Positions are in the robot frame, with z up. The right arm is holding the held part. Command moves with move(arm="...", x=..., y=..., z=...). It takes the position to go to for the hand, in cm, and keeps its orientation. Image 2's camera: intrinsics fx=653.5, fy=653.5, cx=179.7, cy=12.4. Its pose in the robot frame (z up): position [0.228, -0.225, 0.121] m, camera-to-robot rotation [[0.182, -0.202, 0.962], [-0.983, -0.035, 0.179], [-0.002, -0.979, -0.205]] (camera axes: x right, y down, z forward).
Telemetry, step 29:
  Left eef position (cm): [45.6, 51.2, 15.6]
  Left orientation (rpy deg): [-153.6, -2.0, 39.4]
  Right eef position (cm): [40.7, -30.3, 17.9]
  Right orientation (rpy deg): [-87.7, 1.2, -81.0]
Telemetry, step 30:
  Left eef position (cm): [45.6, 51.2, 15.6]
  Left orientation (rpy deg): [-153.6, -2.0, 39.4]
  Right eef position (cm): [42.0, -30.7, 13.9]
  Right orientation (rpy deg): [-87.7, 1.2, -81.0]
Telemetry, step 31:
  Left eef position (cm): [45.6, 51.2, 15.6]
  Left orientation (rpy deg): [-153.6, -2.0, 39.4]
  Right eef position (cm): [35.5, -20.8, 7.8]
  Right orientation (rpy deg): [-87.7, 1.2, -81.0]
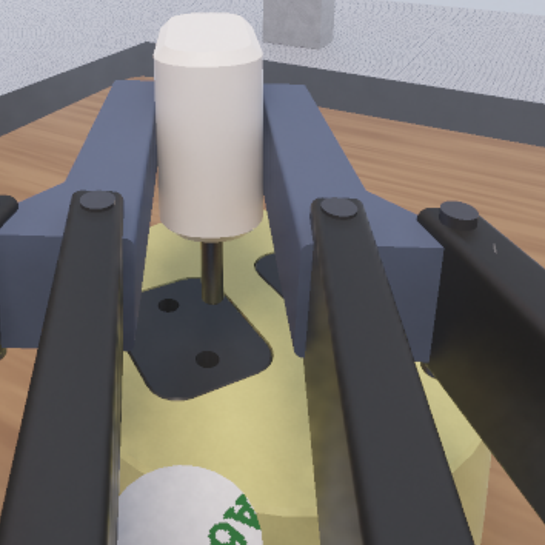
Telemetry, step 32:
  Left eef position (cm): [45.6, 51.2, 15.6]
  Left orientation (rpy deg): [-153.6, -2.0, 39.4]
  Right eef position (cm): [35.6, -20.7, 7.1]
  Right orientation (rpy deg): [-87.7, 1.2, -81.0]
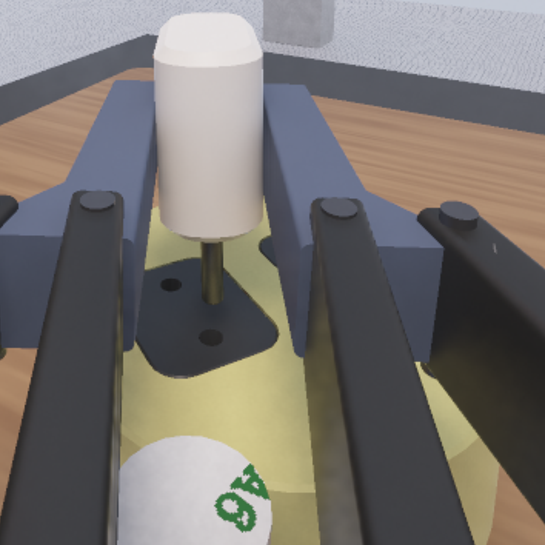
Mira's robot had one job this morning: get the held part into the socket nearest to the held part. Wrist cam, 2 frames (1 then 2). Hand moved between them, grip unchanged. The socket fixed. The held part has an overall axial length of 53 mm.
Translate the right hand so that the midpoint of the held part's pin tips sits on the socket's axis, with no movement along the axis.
move(arm="right", x=35.3, y=-20.3, z=7.1)
